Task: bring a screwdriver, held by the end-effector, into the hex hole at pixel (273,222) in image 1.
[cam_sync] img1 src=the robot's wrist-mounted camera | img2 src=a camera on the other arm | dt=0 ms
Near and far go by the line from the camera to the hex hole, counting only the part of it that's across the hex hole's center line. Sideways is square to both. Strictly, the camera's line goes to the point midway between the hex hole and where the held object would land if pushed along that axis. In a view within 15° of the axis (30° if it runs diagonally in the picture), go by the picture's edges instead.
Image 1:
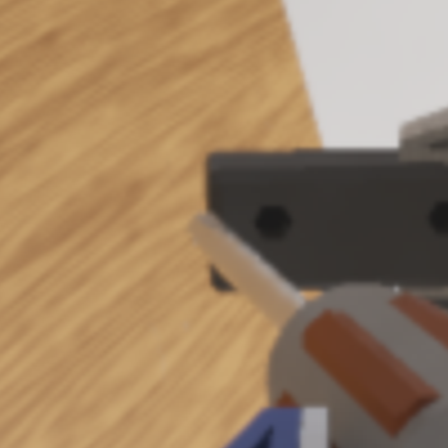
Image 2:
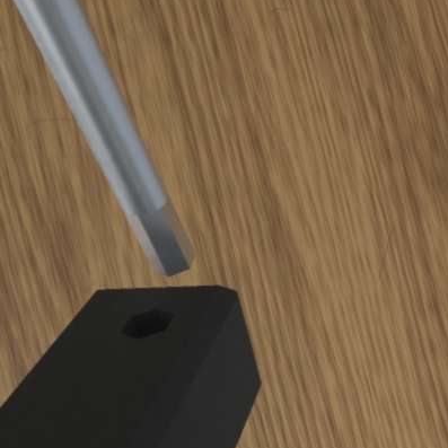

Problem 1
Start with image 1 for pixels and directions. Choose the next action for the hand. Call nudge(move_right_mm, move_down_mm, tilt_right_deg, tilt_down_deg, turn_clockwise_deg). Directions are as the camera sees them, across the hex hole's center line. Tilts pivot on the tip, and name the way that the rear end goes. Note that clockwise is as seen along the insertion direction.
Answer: nudge(9.9, -0.3, -12, -1, 0)
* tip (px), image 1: [201, 228]
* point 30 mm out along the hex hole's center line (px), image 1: [290, 275]
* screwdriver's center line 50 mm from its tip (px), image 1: [306, 327]
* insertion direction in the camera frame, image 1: [-0.12, -0.36, 0.92]
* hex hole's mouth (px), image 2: [147, 323]
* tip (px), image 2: [175, 264]
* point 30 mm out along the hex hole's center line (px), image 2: [55, 59]
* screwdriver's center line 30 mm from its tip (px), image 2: [66, 38]
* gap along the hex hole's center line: 1.4 mm
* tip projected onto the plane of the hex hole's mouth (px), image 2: [178, 273]
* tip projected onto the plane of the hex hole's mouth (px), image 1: [201, 226]
